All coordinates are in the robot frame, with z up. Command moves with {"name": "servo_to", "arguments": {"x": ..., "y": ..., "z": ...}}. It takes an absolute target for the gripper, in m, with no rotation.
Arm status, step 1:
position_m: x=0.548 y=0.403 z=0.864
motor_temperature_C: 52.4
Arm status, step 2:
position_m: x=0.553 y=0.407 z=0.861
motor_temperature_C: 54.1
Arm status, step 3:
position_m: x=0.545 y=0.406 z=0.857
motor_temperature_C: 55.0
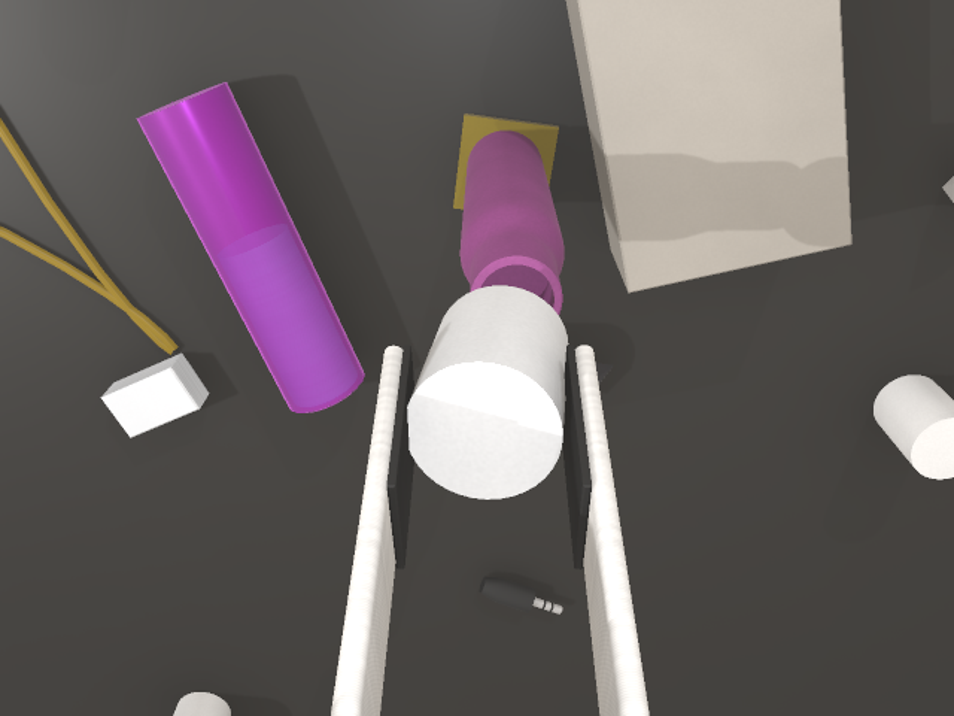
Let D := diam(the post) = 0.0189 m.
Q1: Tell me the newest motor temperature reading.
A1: 55.0 C
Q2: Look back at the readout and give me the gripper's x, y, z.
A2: x=0.545 y=0.406 z=0.857
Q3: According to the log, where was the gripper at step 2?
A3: x=0.553 y=0.407 z=0.861
